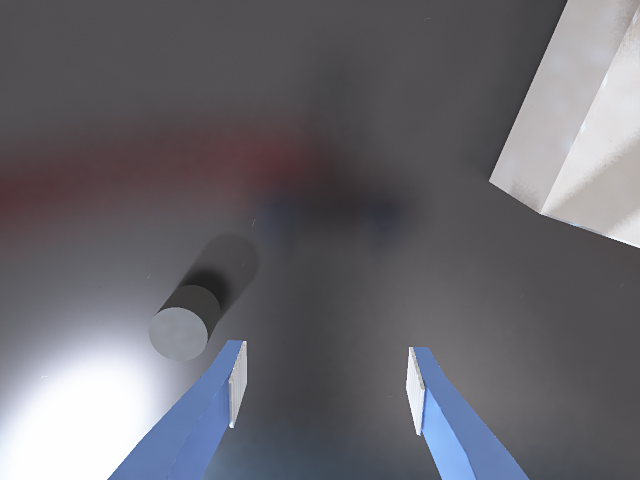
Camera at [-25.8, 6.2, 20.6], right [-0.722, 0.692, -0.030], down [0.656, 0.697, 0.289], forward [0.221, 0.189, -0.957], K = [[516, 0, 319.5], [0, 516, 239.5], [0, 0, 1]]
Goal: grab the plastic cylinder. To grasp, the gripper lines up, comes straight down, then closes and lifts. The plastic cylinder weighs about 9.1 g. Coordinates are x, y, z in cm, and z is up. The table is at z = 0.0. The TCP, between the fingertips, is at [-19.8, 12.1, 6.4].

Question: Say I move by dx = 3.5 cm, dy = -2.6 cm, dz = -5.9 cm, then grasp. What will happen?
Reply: A finger hits the plastic cylinder on the way in.

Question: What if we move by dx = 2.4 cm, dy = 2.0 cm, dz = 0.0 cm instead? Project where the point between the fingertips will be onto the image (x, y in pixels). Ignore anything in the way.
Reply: [317, 448]

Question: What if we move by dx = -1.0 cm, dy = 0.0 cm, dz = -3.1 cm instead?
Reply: [349, 302]
